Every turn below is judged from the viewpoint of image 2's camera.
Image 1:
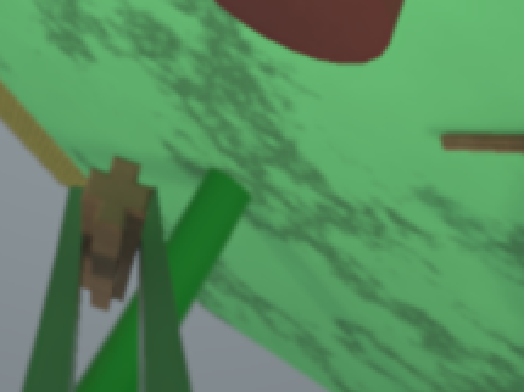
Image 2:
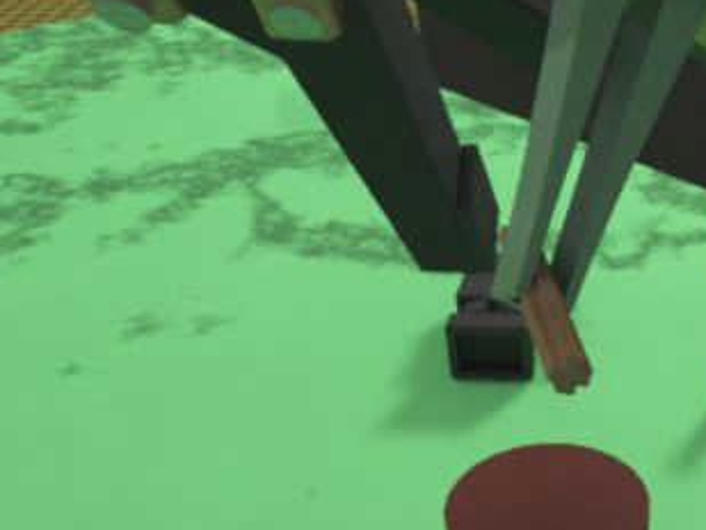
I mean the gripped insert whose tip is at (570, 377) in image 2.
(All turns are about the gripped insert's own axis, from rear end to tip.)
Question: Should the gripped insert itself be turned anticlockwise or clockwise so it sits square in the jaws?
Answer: Clockwise

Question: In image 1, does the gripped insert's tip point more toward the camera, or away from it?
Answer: Away
